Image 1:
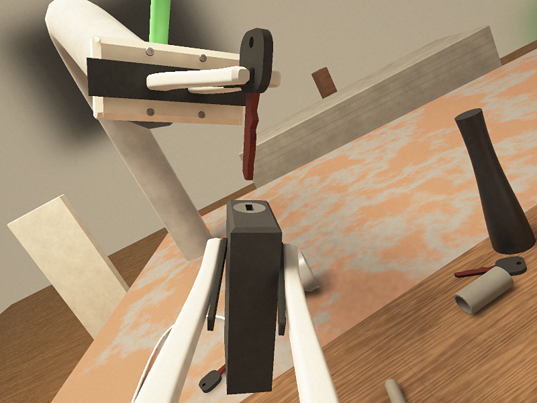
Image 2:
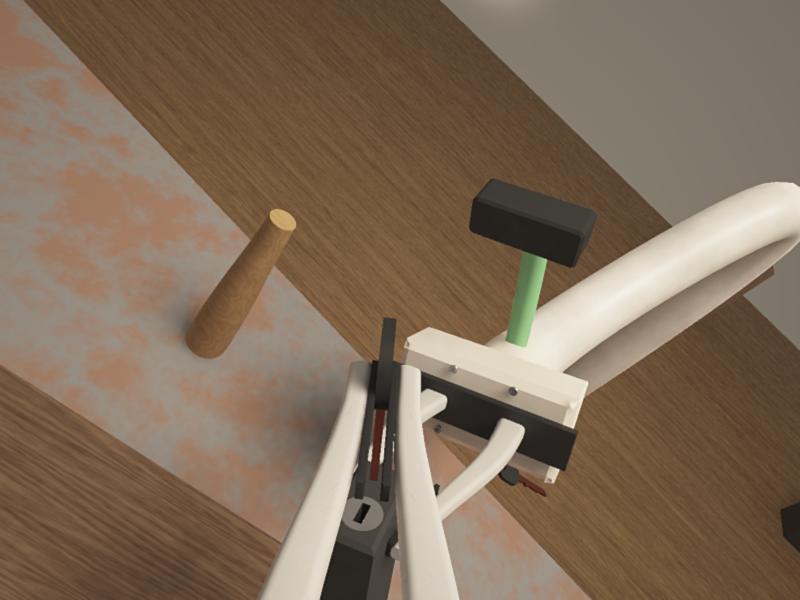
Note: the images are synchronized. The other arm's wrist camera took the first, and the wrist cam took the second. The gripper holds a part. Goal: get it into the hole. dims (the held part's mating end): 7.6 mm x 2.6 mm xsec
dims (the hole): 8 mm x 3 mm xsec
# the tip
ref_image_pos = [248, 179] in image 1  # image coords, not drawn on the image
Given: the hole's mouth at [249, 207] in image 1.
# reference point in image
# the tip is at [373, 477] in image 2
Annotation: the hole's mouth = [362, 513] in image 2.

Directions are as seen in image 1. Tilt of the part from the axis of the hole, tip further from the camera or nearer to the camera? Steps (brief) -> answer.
If it were straight, the part would be seen about 76° from end-on
It's seen about 79° from end-on
Its rear end leans 79 - 76 = 3° further from the camera, so its tip points nearer to the camera
Final answer: Nearer
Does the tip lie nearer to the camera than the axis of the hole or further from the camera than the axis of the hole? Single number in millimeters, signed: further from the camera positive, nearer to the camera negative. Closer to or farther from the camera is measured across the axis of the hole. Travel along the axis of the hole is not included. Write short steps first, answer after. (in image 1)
Image 1: tip at [248, 179], hole at [249, 207]
Image 2: tip at [373, 477], hole at [362, 513]
Let g be the gap along the axis, d the offset away from image 1's camera, and s the offset to the right in image 1
s ≈ -0.7 mm
In image 1 it looks 11.0 mm out along the axis: 0.95 g + 0.32 d = 11.0
In image 2 it looks 10.6 mm out along the axis: 0.66 g - 0.69 d + 0.29 s = 10.6
Solving: g = 12.7 mm, d = -3.5 mm
Final answer: -3.5
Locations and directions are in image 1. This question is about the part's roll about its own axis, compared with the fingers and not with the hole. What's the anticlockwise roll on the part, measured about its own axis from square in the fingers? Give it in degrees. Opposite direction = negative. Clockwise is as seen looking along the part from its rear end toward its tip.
0
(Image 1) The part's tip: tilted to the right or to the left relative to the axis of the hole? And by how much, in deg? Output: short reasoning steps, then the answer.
Tip at [248, 179]
50 mm back along its center line: [255, 45]
If it were straight, that would be at [253, 44]
The difference has a component of 2.1 px to the right
At about 2.77 px/mm, that's 2.1 / 2.77 = 0.8 mm
Its rear end leans asin(0.8 / 50) = 1° that way, so its tip points to the left
Final answer: 1° left
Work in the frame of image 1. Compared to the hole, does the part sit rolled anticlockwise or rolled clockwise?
Anticlockwise
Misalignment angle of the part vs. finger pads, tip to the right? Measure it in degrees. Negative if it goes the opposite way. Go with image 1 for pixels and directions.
0
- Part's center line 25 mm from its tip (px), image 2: [380, 416]
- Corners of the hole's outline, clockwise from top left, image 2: [362, 502], [371, 505], [361, 524], [352, 520]
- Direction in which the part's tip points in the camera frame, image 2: [-0.10, 0.86, 0.50]
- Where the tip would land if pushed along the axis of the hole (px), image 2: [369, 506]
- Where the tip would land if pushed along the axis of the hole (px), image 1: [247, 210]
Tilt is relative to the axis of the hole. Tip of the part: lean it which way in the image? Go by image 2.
Left
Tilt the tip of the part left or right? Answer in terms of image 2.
Left
